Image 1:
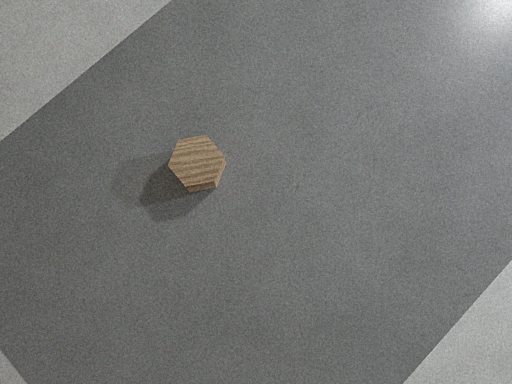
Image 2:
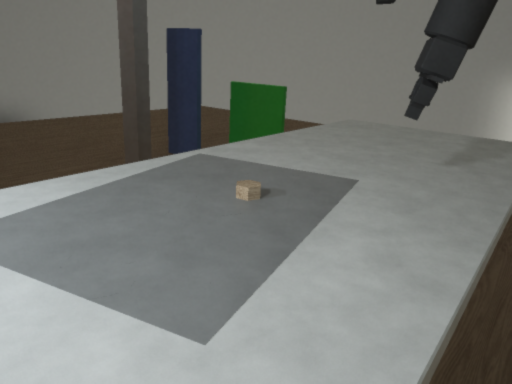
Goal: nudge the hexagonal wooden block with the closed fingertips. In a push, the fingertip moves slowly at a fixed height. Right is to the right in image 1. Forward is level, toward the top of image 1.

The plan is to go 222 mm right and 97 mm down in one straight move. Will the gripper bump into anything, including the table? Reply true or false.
false
